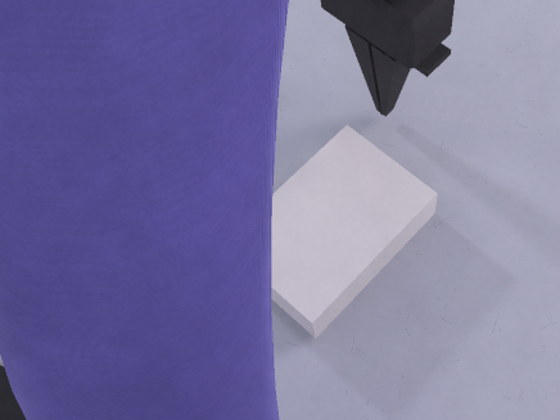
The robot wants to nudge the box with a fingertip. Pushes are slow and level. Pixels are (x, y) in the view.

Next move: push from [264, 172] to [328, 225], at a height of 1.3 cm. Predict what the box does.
It slides along with almost no turn.
